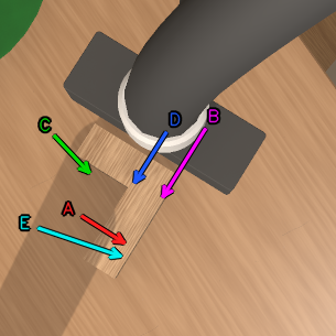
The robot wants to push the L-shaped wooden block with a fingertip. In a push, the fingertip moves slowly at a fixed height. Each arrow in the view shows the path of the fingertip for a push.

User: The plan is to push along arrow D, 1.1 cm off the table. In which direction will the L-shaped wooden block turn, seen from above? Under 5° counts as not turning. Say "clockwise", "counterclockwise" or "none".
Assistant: none
